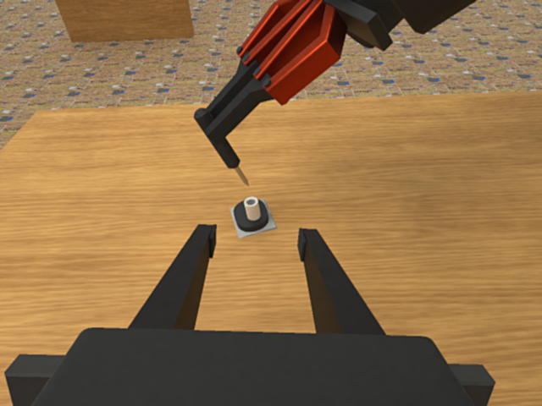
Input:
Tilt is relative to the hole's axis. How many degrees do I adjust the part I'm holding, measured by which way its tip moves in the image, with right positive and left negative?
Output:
-18°
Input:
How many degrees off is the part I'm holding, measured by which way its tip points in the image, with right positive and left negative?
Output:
18°
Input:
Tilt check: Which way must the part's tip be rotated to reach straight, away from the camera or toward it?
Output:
The tip must be rotated 5° away from the camera.
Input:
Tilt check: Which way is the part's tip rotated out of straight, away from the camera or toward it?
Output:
The tip is rotated 5° toward the camera.
